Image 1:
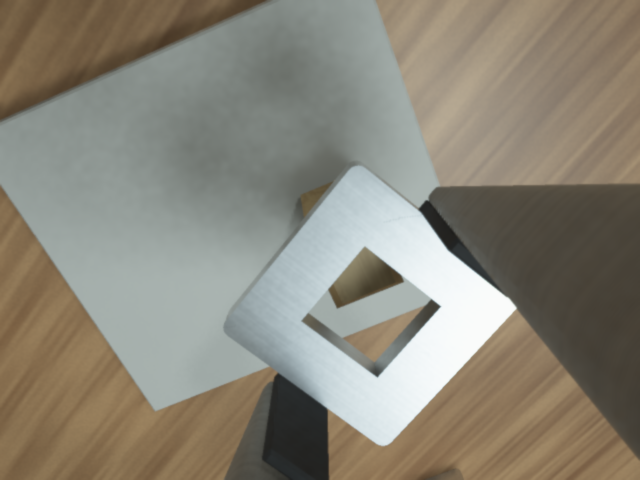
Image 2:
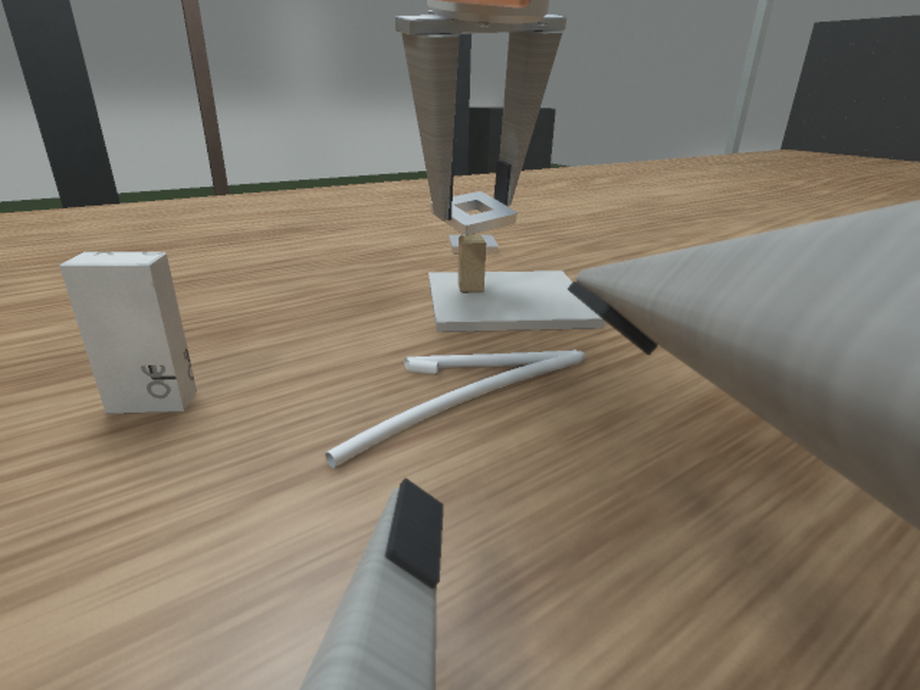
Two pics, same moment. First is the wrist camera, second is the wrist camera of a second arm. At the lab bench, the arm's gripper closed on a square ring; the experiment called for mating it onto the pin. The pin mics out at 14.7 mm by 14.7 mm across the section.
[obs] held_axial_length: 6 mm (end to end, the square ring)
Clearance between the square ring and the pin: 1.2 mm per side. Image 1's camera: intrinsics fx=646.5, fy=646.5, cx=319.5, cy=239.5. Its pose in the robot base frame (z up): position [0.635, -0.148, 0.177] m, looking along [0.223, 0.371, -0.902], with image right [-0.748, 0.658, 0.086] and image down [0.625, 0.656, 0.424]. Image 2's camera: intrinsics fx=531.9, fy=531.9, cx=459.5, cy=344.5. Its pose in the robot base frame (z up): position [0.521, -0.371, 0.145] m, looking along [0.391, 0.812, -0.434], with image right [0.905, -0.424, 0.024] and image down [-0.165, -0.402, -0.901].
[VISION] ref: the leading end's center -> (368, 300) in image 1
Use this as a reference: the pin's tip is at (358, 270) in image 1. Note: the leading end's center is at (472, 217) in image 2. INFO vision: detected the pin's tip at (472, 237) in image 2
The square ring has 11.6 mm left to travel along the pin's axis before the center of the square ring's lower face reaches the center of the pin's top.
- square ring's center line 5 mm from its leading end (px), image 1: (370, 310)
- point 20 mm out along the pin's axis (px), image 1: (375, 325)
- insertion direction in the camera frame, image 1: [-0.09, -0.42, 0.90]
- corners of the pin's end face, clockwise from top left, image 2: (461, 234), (480, 234), (483, 239), (463, 239)
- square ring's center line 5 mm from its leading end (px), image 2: (473, 209)
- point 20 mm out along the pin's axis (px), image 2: (473, 203)
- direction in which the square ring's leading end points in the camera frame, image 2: [-0.05, 0.80, 0.60]
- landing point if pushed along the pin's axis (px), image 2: (472, 237)
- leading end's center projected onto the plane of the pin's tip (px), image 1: (359, 270)
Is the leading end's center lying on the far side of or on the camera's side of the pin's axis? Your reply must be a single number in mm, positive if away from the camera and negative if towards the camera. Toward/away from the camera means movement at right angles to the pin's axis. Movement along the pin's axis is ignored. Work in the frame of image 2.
0.1
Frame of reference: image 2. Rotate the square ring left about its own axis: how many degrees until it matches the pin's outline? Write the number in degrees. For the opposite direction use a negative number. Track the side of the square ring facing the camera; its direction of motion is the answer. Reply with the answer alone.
29
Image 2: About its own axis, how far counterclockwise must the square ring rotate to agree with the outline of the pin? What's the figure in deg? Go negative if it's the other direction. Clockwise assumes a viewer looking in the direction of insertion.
-29
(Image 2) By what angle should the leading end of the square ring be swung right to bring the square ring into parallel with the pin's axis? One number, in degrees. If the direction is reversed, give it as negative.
2
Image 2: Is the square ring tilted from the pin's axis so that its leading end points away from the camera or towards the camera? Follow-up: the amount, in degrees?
away, 11°
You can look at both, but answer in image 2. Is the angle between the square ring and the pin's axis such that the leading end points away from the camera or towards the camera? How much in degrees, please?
away, 11°
